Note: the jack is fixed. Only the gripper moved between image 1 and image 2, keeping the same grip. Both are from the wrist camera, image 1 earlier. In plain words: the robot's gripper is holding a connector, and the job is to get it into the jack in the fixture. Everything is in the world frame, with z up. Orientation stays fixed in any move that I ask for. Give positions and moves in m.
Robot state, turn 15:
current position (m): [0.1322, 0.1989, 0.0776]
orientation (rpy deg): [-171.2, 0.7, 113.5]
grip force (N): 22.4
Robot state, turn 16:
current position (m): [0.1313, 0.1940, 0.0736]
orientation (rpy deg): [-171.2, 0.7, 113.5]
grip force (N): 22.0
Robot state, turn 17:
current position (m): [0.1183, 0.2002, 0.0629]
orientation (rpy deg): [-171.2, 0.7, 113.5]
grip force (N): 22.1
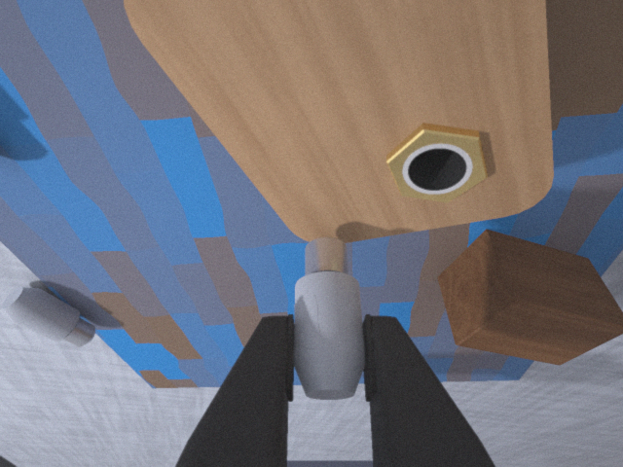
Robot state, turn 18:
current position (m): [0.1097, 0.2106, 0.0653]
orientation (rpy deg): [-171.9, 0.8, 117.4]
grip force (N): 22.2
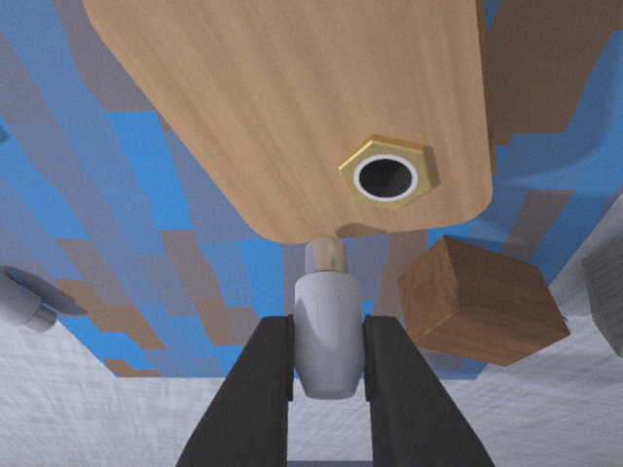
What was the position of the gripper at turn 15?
[0.1322, 0.1989, 0.0776]
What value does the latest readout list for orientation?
[-171.9, 0.8, 117.4]
